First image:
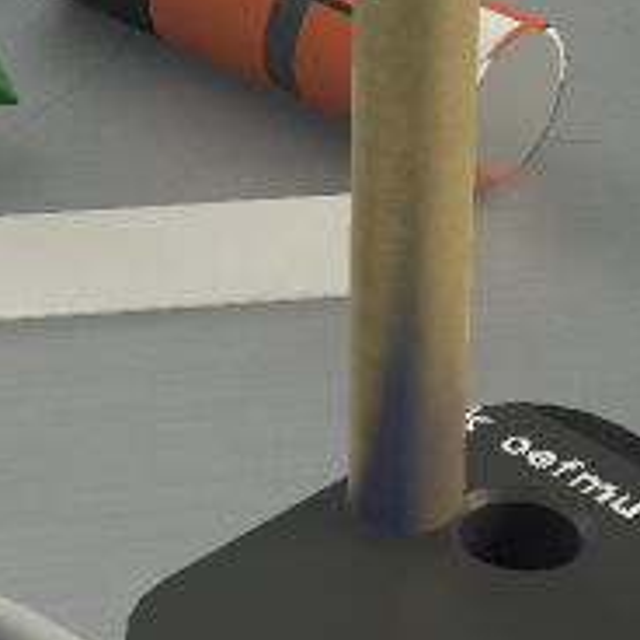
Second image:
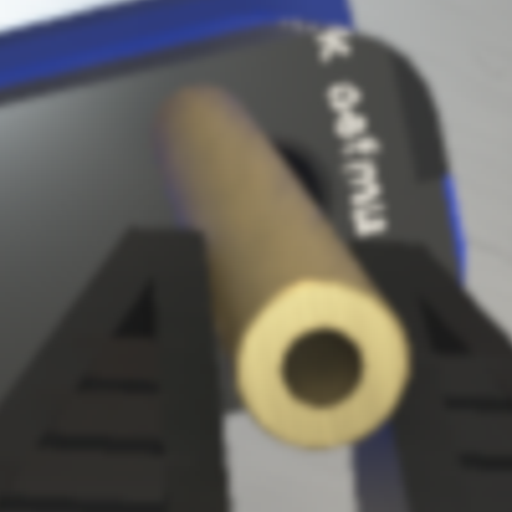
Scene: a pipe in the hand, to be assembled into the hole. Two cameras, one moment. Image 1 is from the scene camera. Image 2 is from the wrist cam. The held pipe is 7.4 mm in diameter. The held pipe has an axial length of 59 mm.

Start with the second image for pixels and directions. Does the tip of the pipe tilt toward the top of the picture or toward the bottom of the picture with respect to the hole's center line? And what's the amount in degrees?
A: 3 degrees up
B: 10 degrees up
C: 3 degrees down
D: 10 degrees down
A
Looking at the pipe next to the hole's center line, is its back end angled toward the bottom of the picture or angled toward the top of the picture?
Down
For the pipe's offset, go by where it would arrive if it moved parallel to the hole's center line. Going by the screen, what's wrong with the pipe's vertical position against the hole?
It's high
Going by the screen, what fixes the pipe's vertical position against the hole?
Bring it lower
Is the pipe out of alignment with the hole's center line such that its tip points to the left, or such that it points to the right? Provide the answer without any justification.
Right
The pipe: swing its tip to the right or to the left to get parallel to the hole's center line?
Left
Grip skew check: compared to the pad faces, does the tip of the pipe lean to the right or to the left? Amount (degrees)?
0 degrees
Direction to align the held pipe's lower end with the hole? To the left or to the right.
Right
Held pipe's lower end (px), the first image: (405, 495)
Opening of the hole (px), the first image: (521, 527)
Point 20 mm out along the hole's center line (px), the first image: (546, 253)
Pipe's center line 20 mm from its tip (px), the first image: (411, 238)
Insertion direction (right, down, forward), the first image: [-0.04, 0.90, 0.44]
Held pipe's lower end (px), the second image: (201, 135)
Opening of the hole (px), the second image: (272, 199)
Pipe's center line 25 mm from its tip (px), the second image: (237, 204)
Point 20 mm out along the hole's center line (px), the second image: (340, 244)
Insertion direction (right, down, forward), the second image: [-0.05, -0.19, 0.98]
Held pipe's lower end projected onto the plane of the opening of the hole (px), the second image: (197, 133)
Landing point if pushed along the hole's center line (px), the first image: (403, 512)
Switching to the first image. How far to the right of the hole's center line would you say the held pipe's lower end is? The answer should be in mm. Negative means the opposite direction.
-7.5
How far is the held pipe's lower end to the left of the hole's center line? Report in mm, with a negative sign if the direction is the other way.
+7.5
